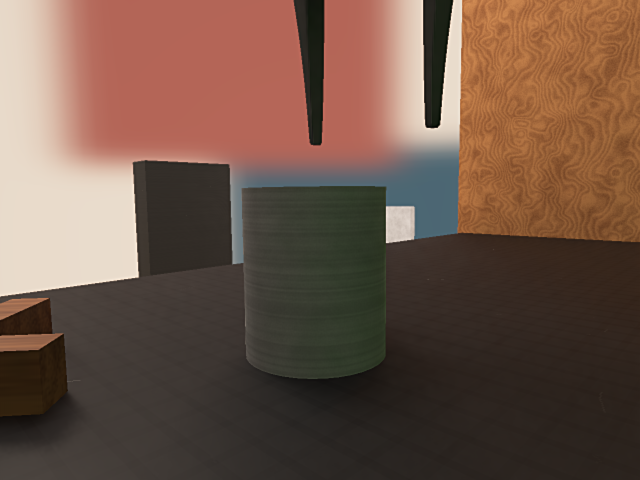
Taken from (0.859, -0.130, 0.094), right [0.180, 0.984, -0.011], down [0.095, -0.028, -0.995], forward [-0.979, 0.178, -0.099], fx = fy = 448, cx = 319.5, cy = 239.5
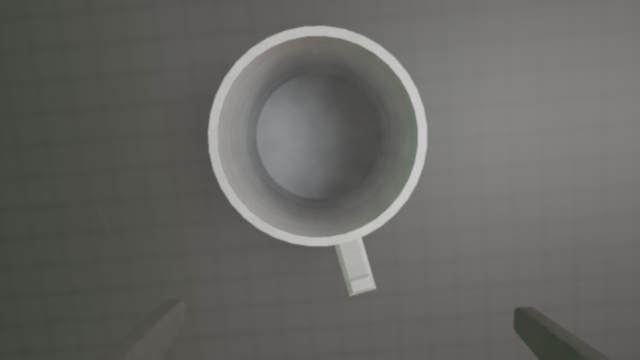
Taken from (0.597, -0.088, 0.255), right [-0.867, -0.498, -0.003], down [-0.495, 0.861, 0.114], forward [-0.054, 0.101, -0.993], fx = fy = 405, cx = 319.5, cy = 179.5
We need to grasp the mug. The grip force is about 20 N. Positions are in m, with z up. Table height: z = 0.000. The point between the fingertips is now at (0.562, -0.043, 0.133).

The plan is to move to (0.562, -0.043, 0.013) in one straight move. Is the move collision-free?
Yes.

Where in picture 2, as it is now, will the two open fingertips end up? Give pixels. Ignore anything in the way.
(250, 225) and (421, 229)

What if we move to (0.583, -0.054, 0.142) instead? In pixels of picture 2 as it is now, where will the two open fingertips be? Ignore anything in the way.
(125, 259) and (486, 267)

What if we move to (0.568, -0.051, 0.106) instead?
(201, 255) and (475, 261)

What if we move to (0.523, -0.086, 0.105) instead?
(350, 234) and (625, 240)

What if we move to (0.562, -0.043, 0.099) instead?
(213, 273) and (473, 279)

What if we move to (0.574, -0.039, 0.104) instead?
(176, 272) and (446, 277)

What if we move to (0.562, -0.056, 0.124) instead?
(210, 268) and (521, 274)

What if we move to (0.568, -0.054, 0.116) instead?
(197, 254) and (491, 261)
